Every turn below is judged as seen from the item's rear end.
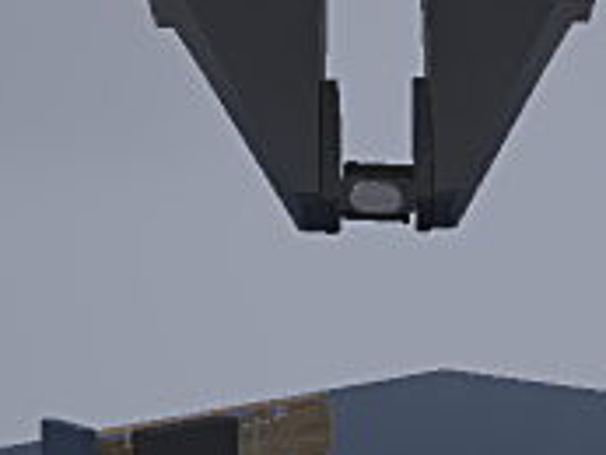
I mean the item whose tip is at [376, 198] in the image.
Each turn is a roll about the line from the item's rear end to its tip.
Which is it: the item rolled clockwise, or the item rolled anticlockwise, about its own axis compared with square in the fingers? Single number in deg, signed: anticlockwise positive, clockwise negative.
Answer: 5
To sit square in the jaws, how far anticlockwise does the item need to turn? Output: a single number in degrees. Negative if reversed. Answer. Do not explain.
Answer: -5
